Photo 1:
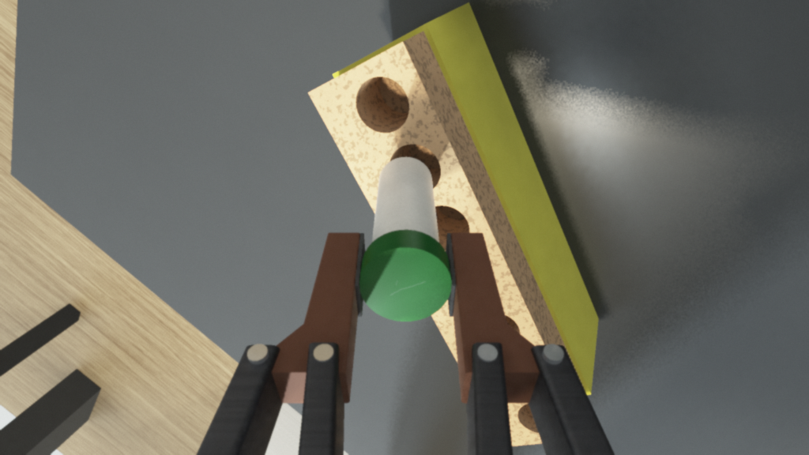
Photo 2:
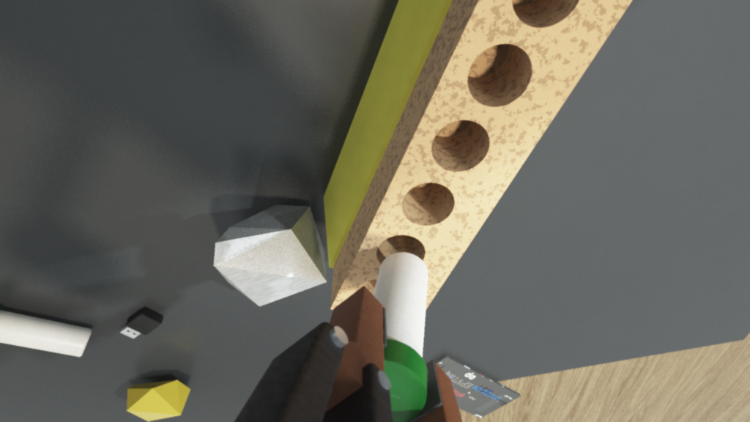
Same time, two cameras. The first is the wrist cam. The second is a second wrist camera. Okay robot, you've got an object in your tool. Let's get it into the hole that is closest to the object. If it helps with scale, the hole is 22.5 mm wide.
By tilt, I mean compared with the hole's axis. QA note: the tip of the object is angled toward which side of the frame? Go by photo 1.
Left
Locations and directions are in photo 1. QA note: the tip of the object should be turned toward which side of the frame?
Right
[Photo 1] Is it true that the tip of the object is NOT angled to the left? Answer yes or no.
no
